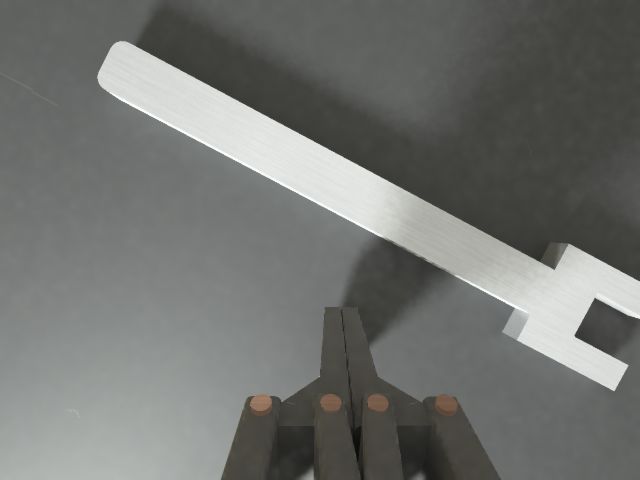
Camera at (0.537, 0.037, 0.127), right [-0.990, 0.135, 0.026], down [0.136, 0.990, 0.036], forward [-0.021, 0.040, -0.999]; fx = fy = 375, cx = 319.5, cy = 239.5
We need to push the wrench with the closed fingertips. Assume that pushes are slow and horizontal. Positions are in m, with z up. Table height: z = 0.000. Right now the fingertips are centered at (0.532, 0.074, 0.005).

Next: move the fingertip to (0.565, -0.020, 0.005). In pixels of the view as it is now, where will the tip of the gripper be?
(196, 57)

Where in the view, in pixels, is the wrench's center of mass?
(402, 219)

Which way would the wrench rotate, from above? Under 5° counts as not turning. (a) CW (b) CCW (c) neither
a

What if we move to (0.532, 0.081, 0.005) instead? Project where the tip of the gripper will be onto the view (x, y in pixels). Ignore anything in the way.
(342, 355)
